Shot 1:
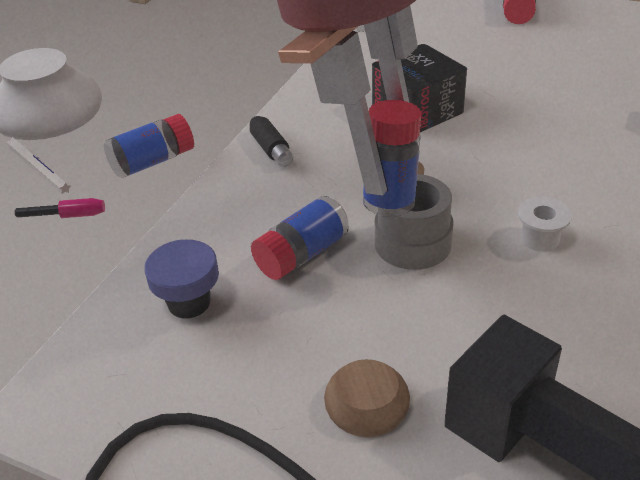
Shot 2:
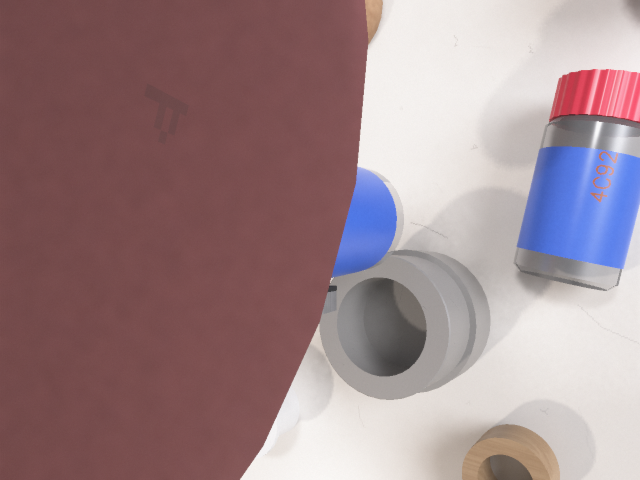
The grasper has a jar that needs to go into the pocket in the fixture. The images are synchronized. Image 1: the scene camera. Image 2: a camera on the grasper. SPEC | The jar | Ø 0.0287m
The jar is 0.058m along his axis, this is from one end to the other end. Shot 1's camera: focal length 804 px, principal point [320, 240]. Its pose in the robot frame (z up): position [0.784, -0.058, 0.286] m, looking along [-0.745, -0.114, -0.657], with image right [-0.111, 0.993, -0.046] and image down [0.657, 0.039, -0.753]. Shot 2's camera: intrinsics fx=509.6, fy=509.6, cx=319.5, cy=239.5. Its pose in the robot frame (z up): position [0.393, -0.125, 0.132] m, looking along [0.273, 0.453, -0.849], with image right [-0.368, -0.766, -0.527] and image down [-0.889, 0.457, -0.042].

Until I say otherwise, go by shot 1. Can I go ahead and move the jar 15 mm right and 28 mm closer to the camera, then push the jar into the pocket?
Not yet. That move goes the wrong way. Tilt the jar's tail end 2.6° left and 4.8° closer to the camera, pivoting on its leading end. Shift the jar 15 mm right and 28 mm farther from the camera. Then guide it straight in.
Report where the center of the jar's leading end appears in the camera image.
[388, 204]
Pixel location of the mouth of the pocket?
[414, 195]
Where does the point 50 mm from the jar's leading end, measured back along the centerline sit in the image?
[393, 124]
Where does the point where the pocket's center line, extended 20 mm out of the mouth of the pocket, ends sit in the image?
[415, 168]
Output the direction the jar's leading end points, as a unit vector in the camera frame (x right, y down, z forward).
[-0.01, 0.80, 0.60]
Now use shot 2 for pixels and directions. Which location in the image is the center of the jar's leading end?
[359, 219]
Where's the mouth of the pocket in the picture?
[379, 326]
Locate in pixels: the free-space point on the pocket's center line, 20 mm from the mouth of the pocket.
[347, 334]
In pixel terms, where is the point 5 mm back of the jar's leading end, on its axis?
[350, 219]
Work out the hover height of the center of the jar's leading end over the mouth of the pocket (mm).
15 mm
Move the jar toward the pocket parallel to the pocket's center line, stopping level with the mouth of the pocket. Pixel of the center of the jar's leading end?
[381, 222]
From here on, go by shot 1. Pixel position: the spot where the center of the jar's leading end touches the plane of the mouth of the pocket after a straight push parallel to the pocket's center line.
[388, 225]
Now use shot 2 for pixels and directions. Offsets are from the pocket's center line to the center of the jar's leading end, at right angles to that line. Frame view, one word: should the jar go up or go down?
down
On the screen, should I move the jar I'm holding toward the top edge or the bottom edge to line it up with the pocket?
bottom
